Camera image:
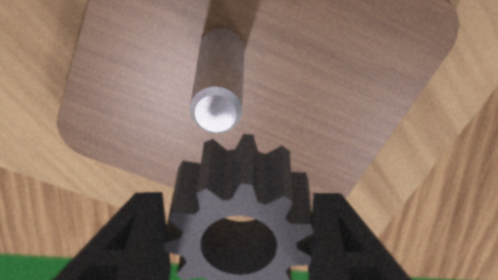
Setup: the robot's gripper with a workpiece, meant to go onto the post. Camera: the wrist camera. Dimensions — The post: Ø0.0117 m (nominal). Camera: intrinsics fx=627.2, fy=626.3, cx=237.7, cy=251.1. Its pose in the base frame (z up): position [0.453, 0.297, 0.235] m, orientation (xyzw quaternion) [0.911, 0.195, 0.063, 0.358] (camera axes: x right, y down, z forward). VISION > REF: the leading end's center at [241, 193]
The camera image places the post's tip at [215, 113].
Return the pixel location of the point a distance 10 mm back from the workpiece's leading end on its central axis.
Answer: [239, 224]

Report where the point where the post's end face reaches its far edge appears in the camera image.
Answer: [214, 131]

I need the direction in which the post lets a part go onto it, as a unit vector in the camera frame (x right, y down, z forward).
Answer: [0.03, -0.68, 0.74]

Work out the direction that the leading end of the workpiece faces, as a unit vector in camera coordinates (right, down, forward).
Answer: [0.03, -0.65, 0.76]

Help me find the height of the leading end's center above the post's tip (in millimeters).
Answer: 22

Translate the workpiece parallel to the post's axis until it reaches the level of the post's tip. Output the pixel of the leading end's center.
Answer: [243, 133]

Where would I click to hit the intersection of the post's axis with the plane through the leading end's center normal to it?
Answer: [209, 172]

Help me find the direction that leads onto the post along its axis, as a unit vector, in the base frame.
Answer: [0.00, 0.00, -1.00]

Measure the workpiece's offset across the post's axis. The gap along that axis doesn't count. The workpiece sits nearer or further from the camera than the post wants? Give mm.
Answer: Further, 5 mm.

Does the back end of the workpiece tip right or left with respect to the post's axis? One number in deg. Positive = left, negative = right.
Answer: 0

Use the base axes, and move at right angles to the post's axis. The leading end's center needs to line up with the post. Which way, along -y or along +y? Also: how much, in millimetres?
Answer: 2 mm +y

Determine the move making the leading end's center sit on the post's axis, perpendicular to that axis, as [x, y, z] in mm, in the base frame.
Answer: [-7.7, 2.2, 0.0]

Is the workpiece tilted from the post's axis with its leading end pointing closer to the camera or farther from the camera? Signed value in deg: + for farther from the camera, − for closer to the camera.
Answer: 2

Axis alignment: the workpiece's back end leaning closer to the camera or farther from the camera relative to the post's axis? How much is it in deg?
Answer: 2° closer
